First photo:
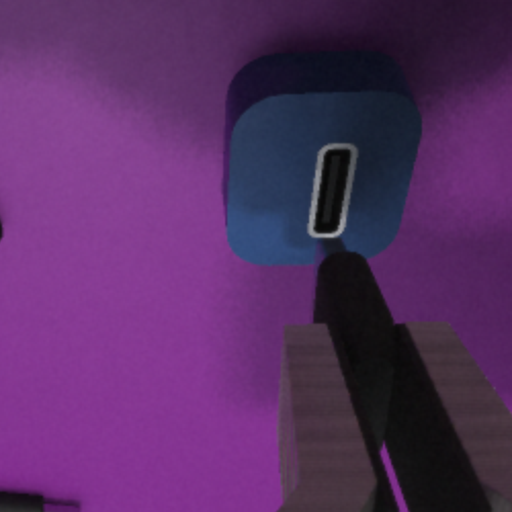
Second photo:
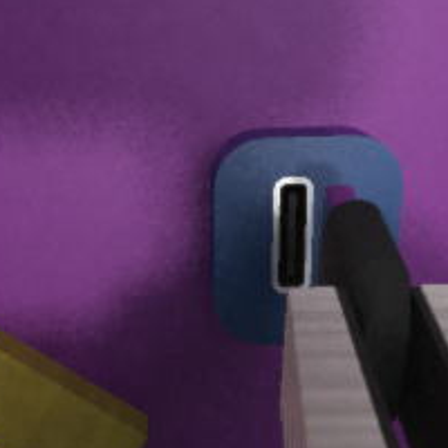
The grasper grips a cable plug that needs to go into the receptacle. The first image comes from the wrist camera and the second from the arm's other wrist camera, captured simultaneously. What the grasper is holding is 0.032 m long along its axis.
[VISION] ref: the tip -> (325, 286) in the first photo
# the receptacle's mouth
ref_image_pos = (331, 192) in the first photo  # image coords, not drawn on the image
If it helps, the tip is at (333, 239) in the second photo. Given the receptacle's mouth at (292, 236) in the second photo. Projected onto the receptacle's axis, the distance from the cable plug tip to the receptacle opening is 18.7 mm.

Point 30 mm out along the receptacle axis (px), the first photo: (362, 319)
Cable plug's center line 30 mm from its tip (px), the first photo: (364, 400)
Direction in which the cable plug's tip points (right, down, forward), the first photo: [0.04, -0.54, 0.84]
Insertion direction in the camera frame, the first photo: [0.02, -0.73, 0.68]
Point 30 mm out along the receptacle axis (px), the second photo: (323, 288)
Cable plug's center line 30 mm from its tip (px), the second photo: (377, 362)
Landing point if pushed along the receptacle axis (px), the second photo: (313, 212)
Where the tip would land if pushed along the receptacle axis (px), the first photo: (309, 211)
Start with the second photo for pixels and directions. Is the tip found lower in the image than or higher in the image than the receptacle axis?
Higher
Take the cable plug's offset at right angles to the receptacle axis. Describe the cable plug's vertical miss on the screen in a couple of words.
Too far up
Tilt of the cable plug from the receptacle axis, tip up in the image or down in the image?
Up
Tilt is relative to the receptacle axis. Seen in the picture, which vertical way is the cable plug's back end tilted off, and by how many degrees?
Down, 15°
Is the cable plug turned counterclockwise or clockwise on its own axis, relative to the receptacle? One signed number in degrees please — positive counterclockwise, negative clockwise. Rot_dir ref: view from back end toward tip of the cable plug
0
